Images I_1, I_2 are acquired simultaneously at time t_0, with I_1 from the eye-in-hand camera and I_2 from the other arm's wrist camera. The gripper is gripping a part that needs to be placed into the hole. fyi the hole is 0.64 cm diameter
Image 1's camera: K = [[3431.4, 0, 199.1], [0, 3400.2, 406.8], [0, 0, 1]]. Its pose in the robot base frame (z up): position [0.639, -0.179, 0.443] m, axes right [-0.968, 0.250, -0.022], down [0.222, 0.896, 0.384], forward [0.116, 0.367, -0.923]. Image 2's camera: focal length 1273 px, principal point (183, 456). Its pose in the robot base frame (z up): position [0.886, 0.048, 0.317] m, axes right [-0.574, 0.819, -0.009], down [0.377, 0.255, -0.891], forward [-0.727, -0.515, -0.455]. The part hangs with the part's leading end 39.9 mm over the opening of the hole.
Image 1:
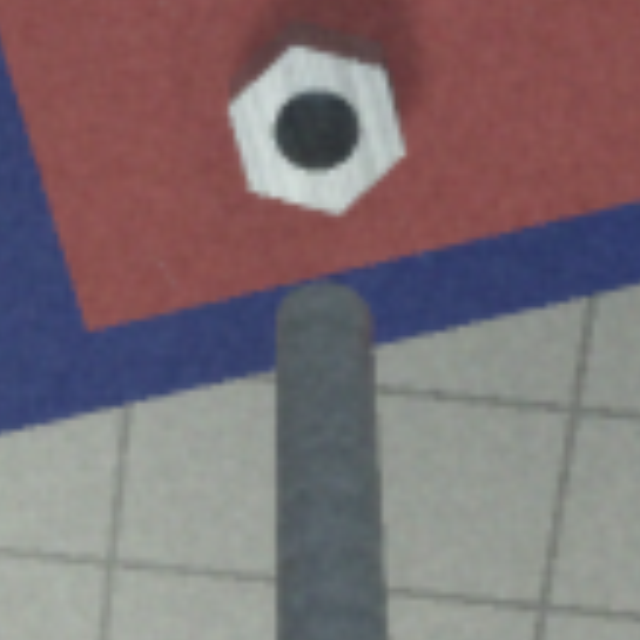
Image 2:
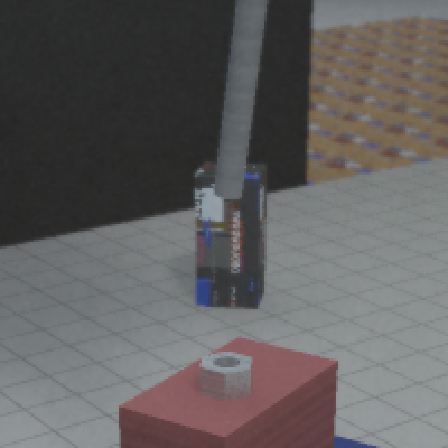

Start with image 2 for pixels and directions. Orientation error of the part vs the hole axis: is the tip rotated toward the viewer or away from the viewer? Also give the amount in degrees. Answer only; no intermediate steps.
Away, 7°
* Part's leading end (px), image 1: (323, 324)
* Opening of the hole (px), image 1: (316, 130)
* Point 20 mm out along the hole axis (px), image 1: (319, 220)
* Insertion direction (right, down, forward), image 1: [0.02, -0.38, 0.92]
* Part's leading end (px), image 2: (227, 194)
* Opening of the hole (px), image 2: (226, 362)
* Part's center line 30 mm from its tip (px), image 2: (244, 57)
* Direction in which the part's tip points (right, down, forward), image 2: [-0.10, 0.83, 0.56]
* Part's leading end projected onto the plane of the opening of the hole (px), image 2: (226, 362)
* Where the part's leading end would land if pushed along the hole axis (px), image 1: (317, 130)
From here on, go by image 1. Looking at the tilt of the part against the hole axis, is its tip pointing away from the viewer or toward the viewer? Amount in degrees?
Toward, 9°
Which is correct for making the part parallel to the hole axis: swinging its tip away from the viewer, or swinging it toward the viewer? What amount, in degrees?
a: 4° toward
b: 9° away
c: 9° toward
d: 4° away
b
